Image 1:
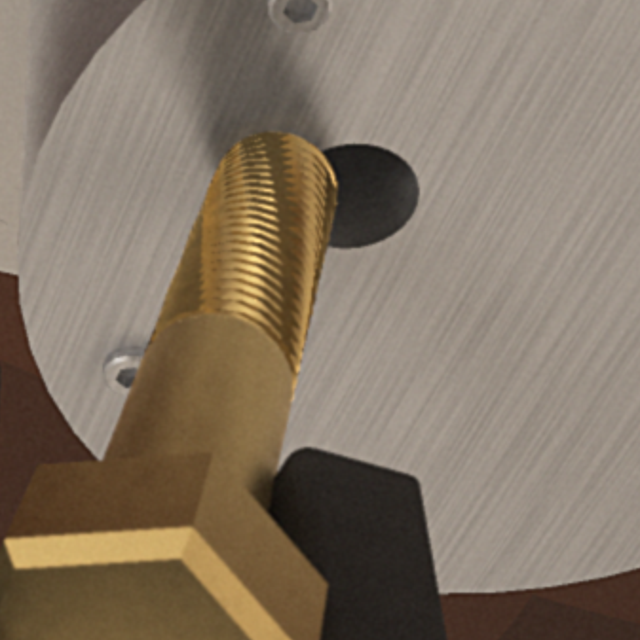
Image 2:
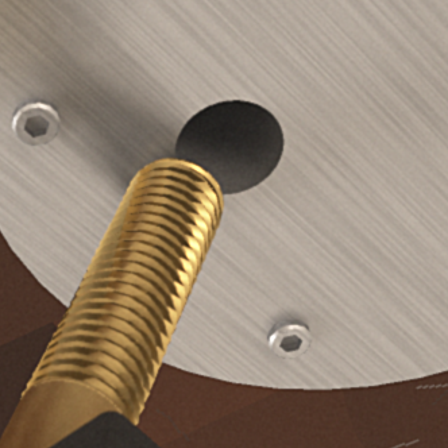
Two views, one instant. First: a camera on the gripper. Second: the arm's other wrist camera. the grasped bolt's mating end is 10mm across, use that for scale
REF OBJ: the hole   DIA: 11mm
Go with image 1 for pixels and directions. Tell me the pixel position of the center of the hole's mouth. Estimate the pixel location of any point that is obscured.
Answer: (351, 197)

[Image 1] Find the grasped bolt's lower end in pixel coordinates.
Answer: (275, 187)

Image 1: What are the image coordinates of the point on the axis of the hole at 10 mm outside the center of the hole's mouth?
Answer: (364, 279)

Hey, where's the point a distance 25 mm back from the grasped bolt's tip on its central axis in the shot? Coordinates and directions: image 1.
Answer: (236, 317)

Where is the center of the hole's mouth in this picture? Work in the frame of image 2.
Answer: (229, 148)

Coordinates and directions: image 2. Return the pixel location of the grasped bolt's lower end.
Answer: (178, 197)

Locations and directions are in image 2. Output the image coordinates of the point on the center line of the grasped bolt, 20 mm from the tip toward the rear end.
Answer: (123, 314)

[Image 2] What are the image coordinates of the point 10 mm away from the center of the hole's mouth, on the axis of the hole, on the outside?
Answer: (244, 202)

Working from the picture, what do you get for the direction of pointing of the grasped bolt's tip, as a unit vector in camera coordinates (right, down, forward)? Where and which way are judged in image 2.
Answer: [0.35, -0.61, 0.71]

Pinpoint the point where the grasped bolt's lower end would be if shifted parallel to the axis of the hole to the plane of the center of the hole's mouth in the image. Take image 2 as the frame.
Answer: (175, 188)

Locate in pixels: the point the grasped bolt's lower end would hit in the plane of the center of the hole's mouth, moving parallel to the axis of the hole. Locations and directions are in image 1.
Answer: (274, 173)

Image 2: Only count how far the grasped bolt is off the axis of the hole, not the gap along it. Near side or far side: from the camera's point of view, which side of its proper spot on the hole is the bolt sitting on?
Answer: Far side

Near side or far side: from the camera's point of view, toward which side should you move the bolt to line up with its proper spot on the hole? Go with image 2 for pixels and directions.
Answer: Near side

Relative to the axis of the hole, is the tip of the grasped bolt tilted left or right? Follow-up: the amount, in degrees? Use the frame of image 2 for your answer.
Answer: 21 deg right

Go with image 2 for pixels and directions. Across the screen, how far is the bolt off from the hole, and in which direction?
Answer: 6 mm to the left

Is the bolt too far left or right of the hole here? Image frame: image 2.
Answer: left

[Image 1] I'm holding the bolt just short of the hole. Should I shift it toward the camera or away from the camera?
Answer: I should shift it away from the camera.

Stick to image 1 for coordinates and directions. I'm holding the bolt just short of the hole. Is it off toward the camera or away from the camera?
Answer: It's off toward the camera.

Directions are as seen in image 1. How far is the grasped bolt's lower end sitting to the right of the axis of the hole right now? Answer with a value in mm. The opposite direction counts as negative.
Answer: -6
